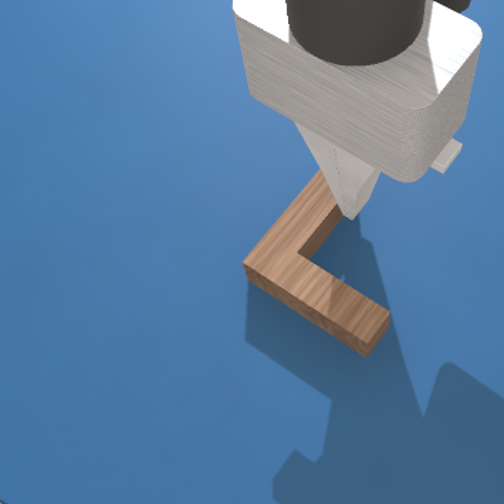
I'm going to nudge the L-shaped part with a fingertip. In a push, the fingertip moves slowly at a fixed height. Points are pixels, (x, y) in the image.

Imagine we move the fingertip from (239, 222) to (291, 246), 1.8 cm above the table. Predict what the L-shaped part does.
It slides along with almost no turn.
